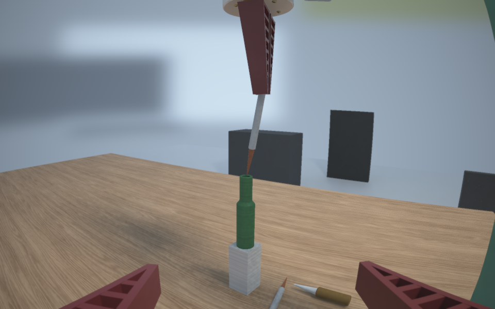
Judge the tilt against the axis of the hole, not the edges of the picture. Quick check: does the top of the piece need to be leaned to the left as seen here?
Yes.
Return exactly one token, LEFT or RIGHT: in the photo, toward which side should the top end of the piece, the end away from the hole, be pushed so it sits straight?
LEFT
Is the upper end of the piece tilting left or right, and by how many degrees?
Right, 9 degrees
